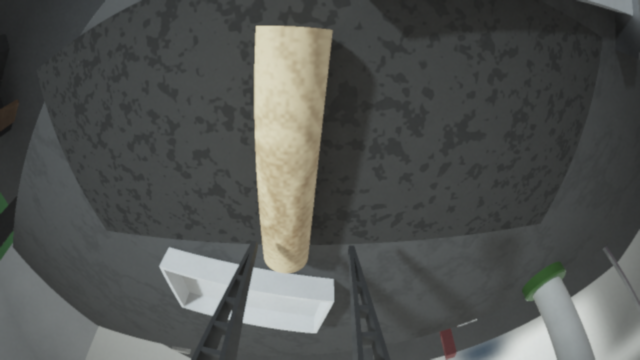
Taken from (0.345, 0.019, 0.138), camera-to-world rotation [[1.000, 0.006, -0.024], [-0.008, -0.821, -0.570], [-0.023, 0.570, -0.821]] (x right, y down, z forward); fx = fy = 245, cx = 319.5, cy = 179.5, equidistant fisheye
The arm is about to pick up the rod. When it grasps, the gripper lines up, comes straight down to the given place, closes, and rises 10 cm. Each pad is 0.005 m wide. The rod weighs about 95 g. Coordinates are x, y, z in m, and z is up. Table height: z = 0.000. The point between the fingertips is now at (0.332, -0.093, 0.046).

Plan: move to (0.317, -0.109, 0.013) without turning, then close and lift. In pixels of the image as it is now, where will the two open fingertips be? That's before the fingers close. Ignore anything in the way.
(250, 222) and (323, 226)

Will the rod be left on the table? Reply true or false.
false

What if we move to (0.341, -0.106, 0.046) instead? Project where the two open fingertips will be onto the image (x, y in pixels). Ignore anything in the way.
(275, 258) and (360, 261)

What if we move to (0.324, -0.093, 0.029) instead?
(251, 223) and (334, 227)

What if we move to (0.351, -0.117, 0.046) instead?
(291, 268) and (373, 270)

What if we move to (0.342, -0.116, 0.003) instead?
(286, 222) and (355, 224)
